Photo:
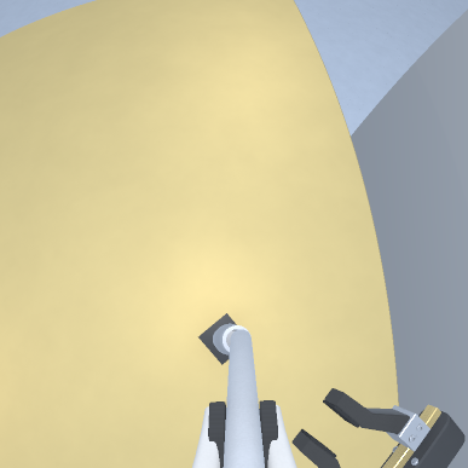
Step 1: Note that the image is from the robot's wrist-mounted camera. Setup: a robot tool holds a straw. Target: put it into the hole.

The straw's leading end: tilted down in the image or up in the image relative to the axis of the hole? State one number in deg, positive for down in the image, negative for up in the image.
-19
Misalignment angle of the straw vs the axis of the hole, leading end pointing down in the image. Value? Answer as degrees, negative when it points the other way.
-19
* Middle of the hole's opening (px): [236, 339]
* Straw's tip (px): [240, 339]
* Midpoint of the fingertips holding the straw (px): [242, 408]
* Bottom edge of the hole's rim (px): [236, 350]
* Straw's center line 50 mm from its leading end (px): [241, 381]
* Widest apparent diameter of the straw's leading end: 21 px
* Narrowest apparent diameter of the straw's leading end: 19 px
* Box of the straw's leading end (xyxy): [230, 329, 251, 348]
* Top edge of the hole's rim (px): [236, 329]
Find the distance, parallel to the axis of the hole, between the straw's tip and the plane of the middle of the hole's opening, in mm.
Unclear from nearly end-on: about 0 to 19 mm. A look from the side would settle it.
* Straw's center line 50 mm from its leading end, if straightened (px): [253, 339]
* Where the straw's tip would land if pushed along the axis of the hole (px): [239, 339]
